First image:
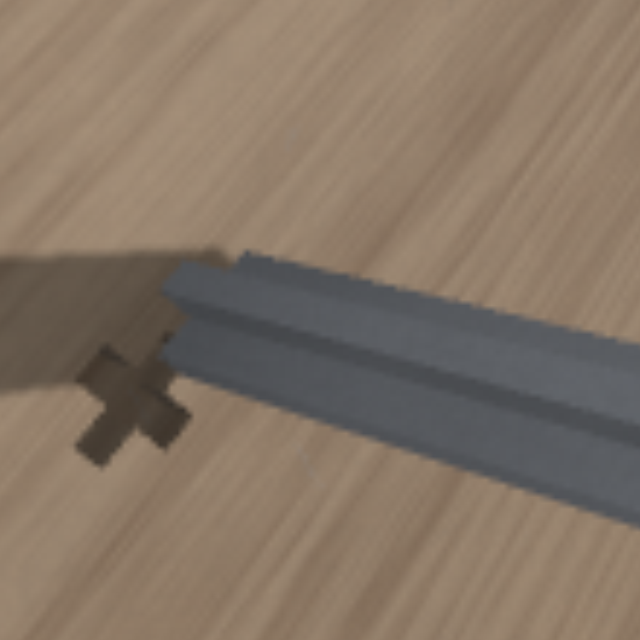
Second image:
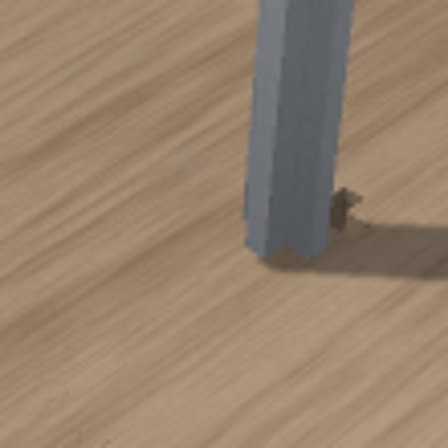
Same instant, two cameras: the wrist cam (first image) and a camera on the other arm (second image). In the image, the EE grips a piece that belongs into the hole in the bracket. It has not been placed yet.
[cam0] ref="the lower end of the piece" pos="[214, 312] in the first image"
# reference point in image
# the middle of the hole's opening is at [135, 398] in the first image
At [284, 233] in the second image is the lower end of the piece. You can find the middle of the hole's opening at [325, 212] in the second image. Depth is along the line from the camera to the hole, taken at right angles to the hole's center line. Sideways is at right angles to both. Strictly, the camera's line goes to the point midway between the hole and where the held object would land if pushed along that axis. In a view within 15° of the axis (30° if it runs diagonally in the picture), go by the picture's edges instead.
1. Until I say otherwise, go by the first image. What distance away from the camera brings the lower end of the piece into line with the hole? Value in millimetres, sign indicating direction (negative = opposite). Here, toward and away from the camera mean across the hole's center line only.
-1.8

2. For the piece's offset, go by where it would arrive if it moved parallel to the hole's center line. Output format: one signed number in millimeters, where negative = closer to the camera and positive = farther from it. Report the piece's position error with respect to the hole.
1.8

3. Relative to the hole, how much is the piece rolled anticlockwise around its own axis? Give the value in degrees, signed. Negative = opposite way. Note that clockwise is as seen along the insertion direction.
0

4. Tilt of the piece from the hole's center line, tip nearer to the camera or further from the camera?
Further
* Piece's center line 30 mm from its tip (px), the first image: [509, 395]
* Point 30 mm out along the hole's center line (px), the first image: [444, 503]
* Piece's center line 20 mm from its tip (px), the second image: [300, 58]
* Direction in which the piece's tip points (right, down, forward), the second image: [-0.03, 0.75, 0.66]
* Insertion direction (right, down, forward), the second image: [0.01, 0.76, 0.65]
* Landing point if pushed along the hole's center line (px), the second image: [283, 245]
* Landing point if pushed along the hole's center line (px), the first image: [201, 308]
